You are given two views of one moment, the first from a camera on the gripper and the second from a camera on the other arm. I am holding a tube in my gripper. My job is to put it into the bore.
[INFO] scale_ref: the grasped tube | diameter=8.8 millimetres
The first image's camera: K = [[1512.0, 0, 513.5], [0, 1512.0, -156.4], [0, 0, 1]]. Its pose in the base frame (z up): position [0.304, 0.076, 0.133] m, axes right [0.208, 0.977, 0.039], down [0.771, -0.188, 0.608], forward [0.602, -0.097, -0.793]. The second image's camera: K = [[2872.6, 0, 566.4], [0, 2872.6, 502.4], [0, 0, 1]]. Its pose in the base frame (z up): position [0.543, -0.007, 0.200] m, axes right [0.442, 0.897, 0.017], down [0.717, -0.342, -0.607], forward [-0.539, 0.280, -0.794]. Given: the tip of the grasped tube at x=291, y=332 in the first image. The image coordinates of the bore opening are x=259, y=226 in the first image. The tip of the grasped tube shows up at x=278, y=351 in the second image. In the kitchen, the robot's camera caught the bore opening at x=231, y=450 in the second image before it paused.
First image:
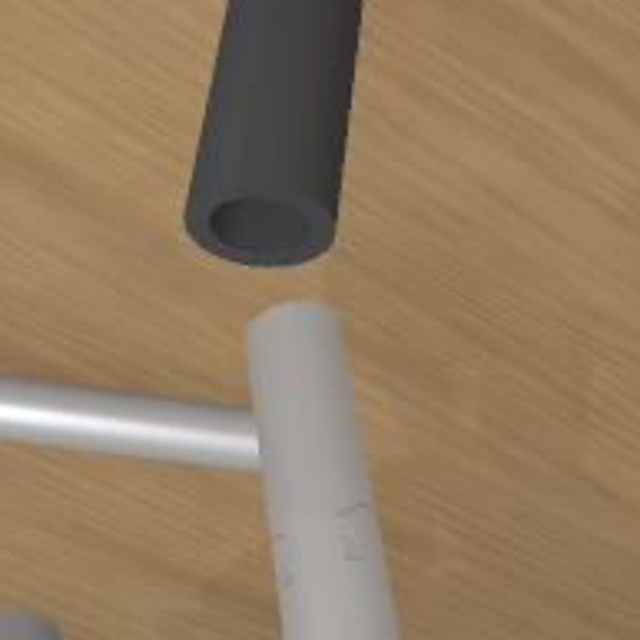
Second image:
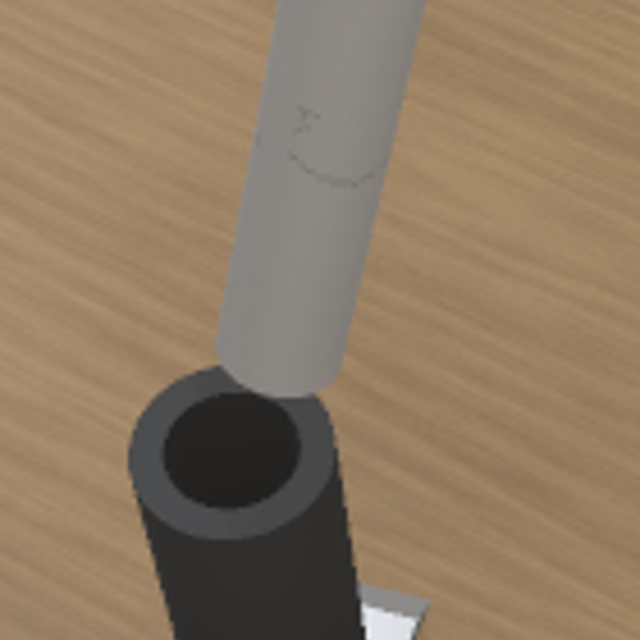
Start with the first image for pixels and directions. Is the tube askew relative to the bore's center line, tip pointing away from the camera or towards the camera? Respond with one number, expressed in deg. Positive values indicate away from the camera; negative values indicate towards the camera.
10

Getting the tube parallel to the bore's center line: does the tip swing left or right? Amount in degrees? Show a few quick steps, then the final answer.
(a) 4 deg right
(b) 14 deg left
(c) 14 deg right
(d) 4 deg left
Tip at x=291, y=332
20 mm back along its center line: x=324, y=530
If it were straight, that would be at x=261, y=551
The difference has a component of 58.3 px right
At about 12.06 px/mm, that's 58.3 / 12.06 = 4.8 mm
Its rear end leans asin(4.8 / 20) = 14° that way, so its tip points left
Answer: c

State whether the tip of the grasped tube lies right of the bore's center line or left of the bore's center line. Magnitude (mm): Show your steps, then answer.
Tip at x=291, y=332, bore at x=259, y=226
Gap along the axis ≈ 11.2 mm
Pushed straight in, it lands at x=306, y=228
Its miss has a component of 46.0 px right
Scale that way ≈ 10.21 px/mm
Offset = 46.0 / 10.21 = 4.5 mm
Answer: right, 4.5 mm

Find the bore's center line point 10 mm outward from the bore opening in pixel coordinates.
x=244, y=319

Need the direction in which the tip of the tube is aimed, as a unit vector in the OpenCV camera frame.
[-0.25, -0.57, 0.78]

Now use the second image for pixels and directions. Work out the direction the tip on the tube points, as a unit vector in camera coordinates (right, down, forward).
[-0.22, 0.65, 0.73]

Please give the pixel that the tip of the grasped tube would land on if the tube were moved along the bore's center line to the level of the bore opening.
x=294, y=438

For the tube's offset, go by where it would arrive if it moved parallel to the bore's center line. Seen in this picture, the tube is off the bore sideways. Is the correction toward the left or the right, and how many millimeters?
Toward the left, 4.6 mm

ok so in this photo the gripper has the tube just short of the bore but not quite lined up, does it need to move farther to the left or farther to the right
farther to the left
